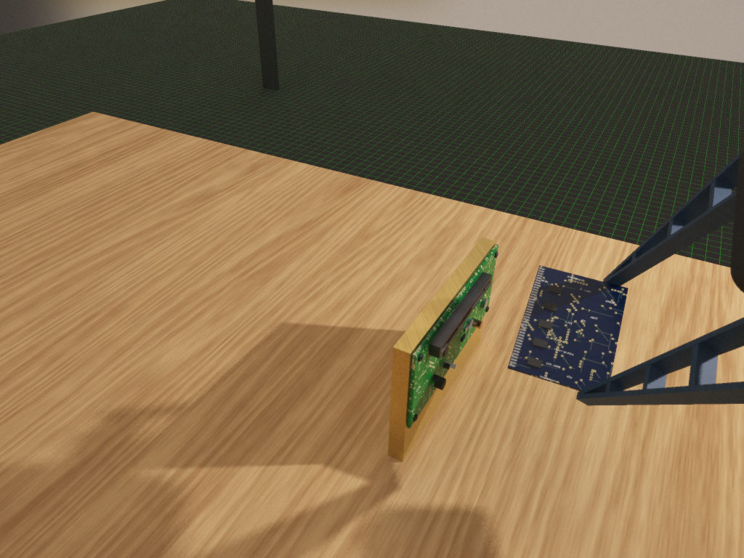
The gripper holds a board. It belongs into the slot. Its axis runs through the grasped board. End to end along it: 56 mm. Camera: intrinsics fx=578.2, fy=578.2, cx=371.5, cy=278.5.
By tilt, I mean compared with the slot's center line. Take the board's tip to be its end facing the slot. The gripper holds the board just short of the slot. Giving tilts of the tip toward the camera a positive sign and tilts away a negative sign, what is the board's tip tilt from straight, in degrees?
+6.6°
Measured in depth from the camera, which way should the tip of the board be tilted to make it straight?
Away from the camera
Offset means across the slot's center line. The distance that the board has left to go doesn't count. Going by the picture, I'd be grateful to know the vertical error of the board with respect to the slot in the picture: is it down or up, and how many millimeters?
Up, 11.1 mm
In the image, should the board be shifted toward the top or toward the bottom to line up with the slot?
Toward the bottom
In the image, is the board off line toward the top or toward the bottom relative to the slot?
Toward the top
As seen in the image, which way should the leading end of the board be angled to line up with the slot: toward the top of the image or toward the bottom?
top
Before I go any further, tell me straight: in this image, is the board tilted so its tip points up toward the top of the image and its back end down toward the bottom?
No
